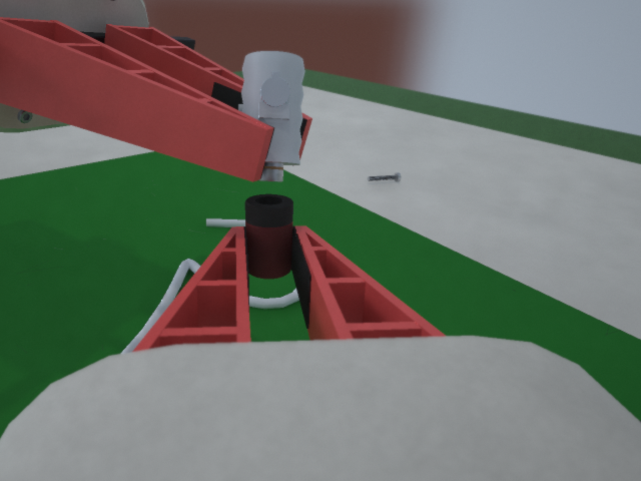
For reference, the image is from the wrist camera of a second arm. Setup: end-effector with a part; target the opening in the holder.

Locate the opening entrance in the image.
(269, 200)

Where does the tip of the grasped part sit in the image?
(268, 181)

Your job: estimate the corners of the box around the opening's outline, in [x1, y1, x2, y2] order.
[255, 196, 283, 204]

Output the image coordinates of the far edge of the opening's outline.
(269, 196)

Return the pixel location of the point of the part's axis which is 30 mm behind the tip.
(273, 78)

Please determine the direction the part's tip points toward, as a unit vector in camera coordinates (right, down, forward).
[-0.04, 1.00, 0.05]

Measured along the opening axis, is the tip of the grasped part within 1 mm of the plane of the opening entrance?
No

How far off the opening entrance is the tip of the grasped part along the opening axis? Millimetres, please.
8.3 mm

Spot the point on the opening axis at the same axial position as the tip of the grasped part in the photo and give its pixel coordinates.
(269, 174)

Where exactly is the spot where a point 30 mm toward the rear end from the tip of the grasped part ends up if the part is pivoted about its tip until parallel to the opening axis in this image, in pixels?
(270, 75)

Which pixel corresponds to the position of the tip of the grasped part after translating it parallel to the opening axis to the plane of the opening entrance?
(268, 208)

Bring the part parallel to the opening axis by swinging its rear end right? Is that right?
No

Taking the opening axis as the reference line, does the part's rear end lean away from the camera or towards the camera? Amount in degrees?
Away, 15.9°

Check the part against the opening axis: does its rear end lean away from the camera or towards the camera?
Away

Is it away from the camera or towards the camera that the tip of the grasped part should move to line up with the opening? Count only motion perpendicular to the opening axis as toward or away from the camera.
Away

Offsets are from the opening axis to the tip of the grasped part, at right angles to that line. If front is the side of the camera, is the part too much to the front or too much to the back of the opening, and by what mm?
Too much to the front, 7.8 mm.
